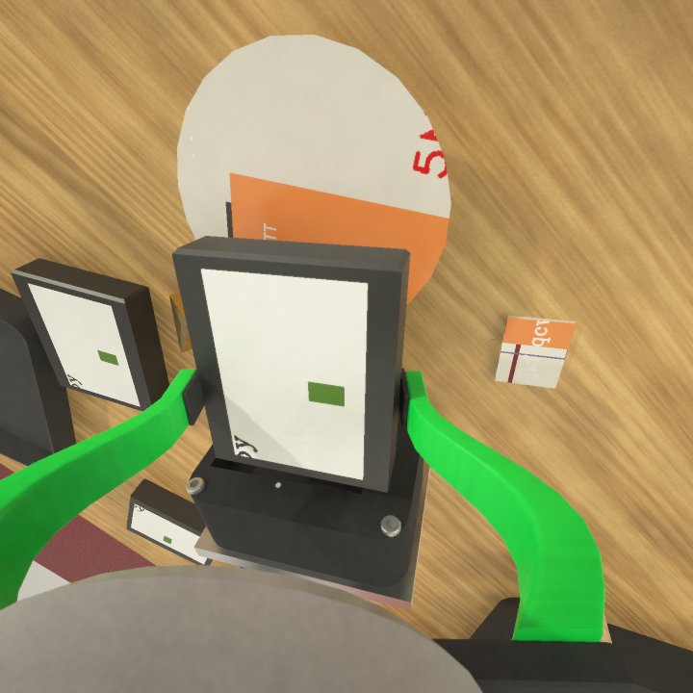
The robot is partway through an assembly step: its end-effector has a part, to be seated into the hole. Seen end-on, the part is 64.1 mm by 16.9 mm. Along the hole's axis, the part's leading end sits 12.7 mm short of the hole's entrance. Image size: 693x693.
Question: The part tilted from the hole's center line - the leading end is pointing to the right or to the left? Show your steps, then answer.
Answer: Leading end at [305, 460]
50 mm back along its center line: [297, 341]
If it were straight, that would be at [280, 350]
The difference has a component of 18.6 px to the right
At about 3.3 px/mm, that's 18.6 / 3.3 = 5.6 mm
Its back end leans asin(5.6 / 50) = 6° that way, so its leading end points to the left
So: Left
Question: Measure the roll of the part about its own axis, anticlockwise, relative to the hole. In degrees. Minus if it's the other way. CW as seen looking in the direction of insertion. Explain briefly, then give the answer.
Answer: Across its leading end, its midline runs from [230, 445] to [387, 476]
Matched to the hole, that would run from [231, 444] to [387, 477]
So it's rolled about 1° anticlockwise
So: 1
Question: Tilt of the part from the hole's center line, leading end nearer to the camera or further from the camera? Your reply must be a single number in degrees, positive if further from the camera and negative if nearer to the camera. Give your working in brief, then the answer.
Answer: If it were straight, the part would be seen about 41° from end-on
It's seen about 46° from end-on
Its back end leans 46 - 41 = 5° further from the camera, so its leading end points nearer to the camera
So: -5
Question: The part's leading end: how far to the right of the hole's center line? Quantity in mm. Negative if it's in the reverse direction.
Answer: 6.0
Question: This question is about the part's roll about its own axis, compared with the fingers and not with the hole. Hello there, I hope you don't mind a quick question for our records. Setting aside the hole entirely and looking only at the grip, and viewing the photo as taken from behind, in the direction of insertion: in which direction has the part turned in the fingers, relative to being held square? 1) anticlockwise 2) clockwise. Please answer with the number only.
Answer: 2
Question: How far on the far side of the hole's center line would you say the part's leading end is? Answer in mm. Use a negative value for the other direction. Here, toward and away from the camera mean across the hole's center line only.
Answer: -12.6
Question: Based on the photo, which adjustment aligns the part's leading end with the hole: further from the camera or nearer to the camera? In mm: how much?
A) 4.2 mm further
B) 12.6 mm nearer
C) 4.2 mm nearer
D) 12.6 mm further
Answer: D
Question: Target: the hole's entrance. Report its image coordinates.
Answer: [289, 461]
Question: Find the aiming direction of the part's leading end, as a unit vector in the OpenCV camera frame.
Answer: [0.00, 0.87, 0.49]
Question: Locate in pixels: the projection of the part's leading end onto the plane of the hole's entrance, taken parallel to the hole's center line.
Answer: [310, 481]
